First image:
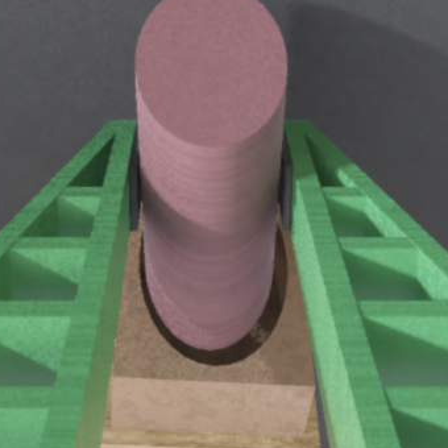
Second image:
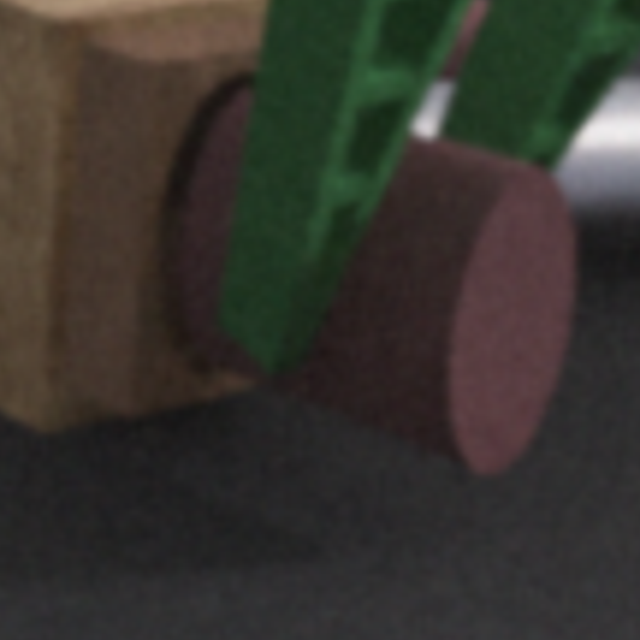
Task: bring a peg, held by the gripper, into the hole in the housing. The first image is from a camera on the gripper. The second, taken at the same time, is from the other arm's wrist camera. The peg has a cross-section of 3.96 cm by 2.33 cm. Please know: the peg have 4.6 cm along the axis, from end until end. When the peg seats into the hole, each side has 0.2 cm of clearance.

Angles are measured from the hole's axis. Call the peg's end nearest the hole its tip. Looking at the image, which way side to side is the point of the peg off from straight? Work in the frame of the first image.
Right
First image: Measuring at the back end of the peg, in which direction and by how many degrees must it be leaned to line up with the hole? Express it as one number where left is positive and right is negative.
-4°
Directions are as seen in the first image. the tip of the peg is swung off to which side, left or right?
right
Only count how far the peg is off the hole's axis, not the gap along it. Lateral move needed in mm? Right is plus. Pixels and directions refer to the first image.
0.9 mm
